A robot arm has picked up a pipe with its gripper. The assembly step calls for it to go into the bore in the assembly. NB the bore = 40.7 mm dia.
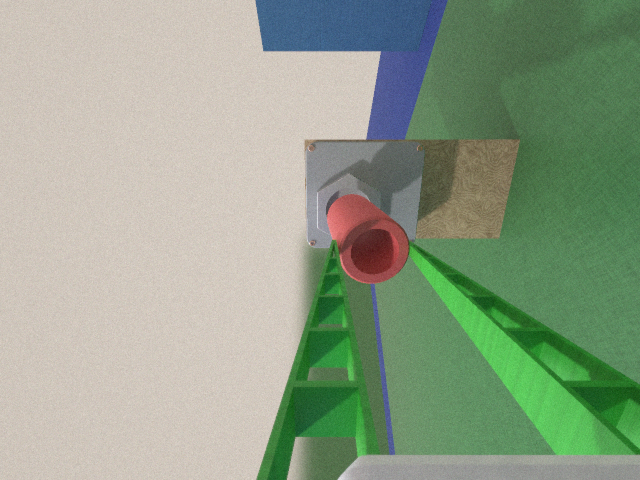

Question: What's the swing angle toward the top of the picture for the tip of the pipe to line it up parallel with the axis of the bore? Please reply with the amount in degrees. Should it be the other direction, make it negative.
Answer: 0
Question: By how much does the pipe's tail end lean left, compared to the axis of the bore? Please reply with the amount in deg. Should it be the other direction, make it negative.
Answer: -4
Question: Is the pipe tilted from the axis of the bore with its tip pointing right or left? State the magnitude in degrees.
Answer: 4° left
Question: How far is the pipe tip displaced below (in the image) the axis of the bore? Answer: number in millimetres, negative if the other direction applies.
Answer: 1.2
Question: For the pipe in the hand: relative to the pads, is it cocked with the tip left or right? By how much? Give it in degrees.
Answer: 4° left
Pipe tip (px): (351, 218)
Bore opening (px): (348, 210)
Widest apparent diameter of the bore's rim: 46 px
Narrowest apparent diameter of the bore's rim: 44 px
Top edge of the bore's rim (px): (349, 187)
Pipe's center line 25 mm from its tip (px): (357, 226)
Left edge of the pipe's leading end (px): (327, 218)
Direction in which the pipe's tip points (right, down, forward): [-0.06, -0.30, 0.95]
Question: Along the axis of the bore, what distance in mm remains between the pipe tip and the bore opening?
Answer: Hard to tell from nearly end-on: roughly 10 to 35 mm. A side view would help.
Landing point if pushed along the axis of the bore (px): (348, 212)
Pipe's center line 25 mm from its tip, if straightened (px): (355, 226)
